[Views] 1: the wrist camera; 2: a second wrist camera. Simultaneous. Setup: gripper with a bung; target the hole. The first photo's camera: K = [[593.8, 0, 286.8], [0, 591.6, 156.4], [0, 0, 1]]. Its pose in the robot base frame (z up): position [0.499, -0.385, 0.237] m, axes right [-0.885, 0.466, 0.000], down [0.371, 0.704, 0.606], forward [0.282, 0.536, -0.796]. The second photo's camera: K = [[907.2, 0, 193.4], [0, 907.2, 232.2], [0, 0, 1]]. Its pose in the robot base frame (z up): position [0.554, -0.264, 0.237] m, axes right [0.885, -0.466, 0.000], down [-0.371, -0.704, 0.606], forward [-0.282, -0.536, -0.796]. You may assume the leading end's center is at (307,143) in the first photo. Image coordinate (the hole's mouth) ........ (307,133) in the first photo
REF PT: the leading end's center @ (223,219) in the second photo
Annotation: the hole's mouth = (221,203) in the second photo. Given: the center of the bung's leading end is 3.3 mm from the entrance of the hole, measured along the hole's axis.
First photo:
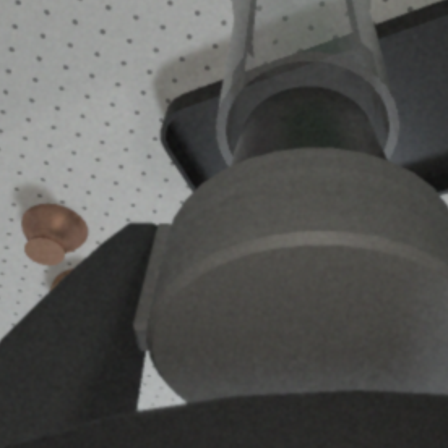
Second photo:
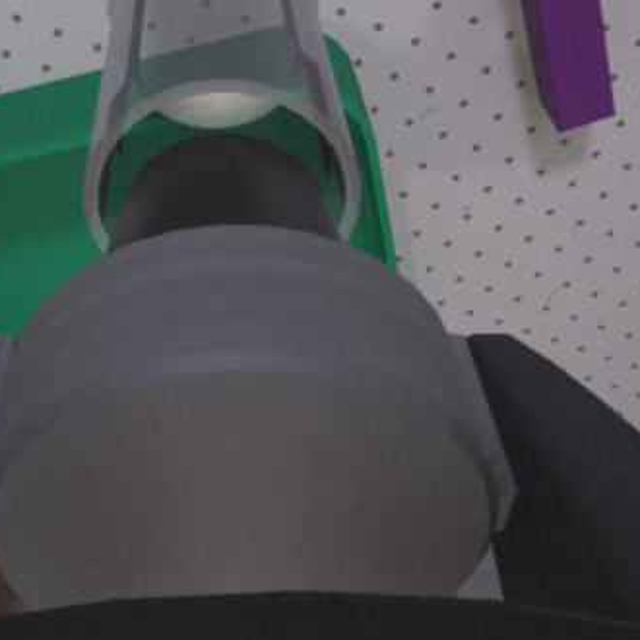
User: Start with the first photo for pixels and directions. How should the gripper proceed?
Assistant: It's lined up and straight, so guide it straight in.
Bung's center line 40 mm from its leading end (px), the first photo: (314,317)
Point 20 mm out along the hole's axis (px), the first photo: (310,202)
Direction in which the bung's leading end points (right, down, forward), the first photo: [0.00, -0.61, 0.79]
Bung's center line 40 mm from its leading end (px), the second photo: (235,484)
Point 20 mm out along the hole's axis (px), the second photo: (226,309)
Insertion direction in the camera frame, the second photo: [0.00, -0.61, 0.80]
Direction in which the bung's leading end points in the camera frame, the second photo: [0.00, -0.60, 0.80]
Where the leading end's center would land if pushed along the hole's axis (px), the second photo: (222,204)
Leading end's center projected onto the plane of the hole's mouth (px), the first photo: (306,133)
